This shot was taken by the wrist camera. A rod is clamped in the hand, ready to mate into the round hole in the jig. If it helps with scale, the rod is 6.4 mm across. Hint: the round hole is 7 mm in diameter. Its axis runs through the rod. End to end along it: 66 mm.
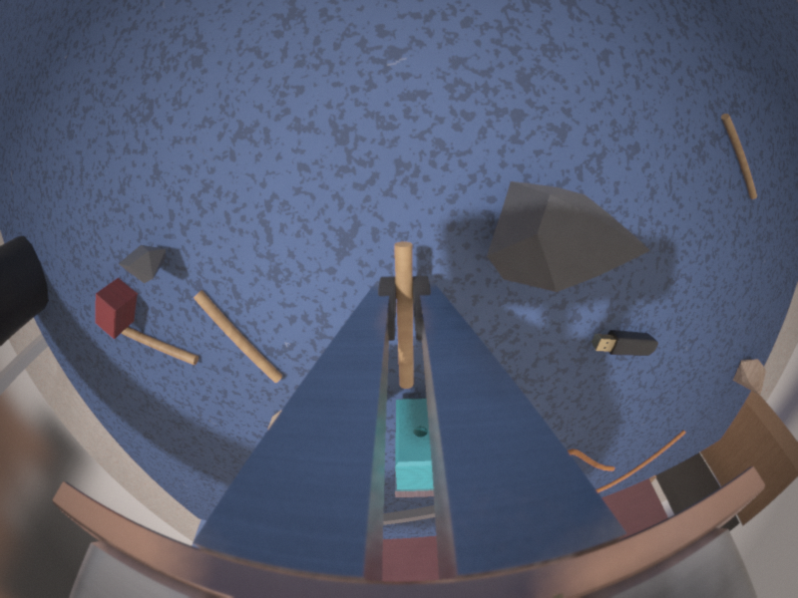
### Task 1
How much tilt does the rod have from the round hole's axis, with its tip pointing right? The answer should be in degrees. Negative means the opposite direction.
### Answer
0

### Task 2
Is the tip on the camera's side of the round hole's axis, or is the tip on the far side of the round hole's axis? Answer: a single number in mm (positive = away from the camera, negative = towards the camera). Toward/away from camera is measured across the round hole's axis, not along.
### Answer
9.3

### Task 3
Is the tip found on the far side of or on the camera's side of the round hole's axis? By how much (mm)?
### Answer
9.3 mm to the far side

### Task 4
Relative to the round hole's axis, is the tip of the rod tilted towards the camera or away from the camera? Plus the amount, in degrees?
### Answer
0 degrees

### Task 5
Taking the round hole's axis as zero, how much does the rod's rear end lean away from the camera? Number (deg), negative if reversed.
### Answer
0

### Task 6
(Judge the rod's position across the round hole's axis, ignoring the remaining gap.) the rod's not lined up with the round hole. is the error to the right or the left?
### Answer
to the left

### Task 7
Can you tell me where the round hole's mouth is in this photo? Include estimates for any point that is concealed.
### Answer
(420, 431)

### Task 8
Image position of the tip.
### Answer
(406, 383)

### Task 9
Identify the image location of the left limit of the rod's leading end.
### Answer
(399, 383)

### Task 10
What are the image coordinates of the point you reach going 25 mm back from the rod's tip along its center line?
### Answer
(405, 340)

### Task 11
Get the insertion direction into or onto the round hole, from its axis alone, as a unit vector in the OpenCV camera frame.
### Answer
[0.02, 0.88, 0.47]

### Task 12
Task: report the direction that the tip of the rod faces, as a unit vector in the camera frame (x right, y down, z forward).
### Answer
[0.02, 0.88, 0.47]

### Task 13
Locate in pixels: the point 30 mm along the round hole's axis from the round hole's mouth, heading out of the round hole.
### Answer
(421, 388)

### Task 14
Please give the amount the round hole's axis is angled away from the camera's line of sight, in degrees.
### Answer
38

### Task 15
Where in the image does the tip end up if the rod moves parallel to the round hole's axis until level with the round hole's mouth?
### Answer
(407, 417)
